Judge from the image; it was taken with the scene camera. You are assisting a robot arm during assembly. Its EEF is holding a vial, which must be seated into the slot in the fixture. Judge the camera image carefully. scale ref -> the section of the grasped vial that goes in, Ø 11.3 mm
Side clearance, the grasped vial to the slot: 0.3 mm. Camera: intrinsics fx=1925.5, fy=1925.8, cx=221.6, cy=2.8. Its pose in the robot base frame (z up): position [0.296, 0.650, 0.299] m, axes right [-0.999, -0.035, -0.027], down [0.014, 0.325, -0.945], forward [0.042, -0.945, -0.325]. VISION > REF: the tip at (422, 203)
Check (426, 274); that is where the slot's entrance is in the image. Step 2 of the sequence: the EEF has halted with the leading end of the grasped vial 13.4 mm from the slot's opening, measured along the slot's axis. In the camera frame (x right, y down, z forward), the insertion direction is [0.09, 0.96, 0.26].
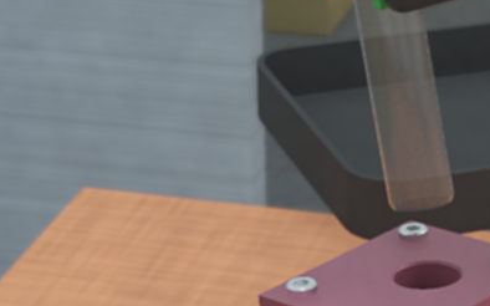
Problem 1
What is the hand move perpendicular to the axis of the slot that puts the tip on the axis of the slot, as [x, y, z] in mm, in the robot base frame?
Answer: [0.1, 0.1, 0.0]
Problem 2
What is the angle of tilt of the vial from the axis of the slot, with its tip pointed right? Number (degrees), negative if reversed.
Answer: 6
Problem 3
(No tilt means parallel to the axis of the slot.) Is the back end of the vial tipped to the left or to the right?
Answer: left
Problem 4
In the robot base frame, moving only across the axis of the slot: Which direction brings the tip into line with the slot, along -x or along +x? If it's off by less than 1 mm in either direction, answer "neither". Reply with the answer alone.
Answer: neither
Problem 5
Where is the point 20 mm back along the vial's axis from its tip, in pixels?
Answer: (403, 92)
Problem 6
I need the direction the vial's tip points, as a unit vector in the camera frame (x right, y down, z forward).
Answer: [0.18, 0.98, 0.09]
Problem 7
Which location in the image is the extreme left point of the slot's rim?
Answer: (393, 276)
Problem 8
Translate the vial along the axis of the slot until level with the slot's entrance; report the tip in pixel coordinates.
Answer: (427, 274)
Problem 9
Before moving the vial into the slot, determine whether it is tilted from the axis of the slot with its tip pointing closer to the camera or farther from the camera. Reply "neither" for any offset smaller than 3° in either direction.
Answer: closer
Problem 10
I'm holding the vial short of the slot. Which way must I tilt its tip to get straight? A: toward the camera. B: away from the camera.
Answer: B
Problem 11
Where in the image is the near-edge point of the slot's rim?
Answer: (427, 288)
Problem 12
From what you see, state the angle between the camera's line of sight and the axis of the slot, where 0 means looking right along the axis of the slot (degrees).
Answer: 67
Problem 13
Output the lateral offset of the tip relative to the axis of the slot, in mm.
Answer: 0.1
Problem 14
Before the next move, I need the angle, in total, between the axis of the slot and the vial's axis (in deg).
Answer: 11
